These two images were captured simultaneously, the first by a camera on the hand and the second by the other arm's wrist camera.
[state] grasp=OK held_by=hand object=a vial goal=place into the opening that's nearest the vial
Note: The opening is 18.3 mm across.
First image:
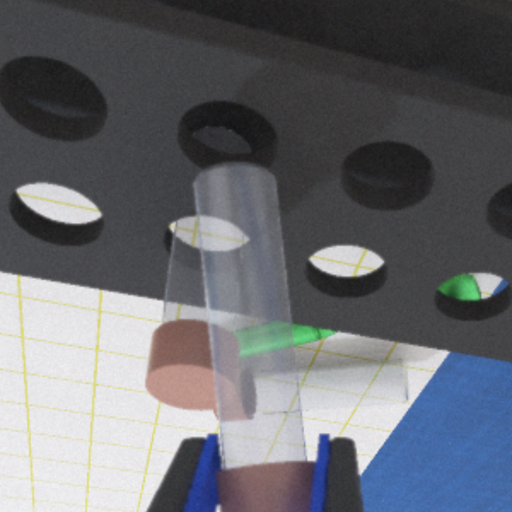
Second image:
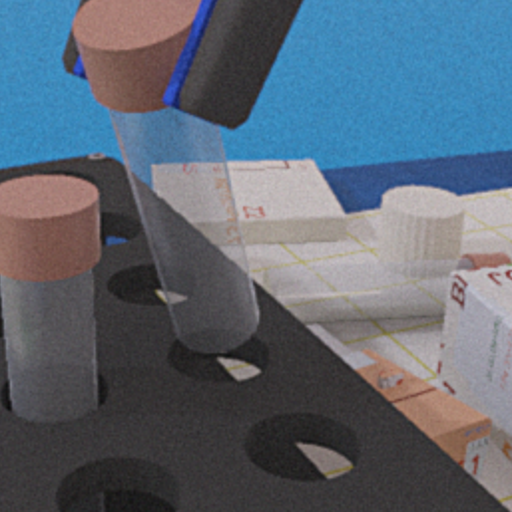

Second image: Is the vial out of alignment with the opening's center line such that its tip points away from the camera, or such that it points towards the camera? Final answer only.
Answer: away
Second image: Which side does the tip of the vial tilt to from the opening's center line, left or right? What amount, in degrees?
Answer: 10° right
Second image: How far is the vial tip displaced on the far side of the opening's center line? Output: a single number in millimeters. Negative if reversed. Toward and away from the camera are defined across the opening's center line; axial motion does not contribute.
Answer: -2.1
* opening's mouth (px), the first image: [228, 141]
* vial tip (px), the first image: [234, 177]
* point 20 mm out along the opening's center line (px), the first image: [218, 227]
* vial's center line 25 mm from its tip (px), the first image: [249, 313]
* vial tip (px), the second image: [217, 324]
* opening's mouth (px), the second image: [218, 354]
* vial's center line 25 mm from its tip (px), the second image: [190, 218]
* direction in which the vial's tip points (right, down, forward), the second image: [0.18, 0.65, 0.74]
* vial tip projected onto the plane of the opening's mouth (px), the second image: [217, 360]
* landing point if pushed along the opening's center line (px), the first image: [237, 148]
